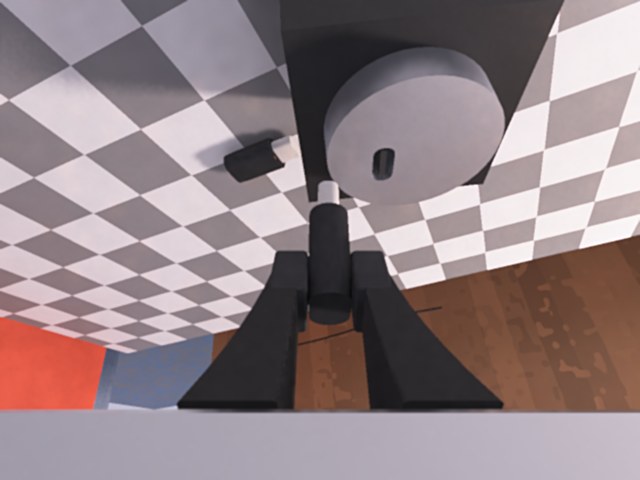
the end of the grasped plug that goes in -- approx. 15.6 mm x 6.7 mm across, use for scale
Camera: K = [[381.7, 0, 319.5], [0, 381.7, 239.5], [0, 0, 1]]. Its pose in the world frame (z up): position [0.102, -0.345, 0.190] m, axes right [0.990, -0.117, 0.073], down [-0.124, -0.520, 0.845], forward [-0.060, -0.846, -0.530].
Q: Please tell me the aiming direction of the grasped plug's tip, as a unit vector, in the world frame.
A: [0.06, -0.08, -0.99]
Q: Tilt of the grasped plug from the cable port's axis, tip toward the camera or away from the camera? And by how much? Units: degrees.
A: away, 5 degrees
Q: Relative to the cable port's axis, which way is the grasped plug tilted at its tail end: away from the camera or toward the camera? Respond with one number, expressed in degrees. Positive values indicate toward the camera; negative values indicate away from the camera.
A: 5
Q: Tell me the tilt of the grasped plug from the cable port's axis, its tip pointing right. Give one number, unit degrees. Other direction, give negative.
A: 3
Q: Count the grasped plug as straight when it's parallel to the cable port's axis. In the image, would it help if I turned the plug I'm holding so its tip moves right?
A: No
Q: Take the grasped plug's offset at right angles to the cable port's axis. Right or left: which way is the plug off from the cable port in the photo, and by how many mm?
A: Left, 20.5 mm
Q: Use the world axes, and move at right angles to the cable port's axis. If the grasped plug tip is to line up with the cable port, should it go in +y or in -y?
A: +y
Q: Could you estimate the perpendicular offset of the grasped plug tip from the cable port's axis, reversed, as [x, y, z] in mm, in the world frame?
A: [20.3, 3.8, 0.0]
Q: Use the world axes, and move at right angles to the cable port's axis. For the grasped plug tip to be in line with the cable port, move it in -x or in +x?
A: +x
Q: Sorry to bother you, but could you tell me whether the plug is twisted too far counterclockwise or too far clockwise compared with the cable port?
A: Clockwise
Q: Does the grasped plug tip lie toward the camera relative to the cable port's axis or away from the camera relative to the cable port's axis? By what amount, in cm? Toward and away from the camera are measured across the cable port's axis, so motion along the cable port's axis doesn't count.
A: away, 0.25 cm
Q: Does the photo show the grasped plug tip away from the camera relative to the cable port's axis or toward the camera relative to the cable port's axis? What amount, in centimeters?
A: away, 0.25 cm
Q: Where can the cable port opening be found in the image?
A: (383, 165)
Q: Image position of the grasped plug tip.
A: (327, 196)
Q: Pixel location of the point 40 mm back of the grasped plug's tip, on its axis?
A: (329, 299)
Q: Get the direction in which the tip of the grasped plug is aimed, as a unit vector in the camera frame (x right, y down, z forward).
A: [0.00, -0.81, 0.59]
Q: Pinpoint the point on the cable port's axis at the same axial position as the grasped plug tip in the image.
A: (386, 181)
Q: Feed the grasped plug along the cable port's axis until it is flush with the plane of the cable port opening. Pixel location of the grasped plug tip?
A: (326, 180)
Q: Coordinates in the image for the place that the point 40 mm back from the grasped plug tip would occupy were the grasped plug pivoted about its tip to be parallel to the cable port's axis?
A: (339, 303)
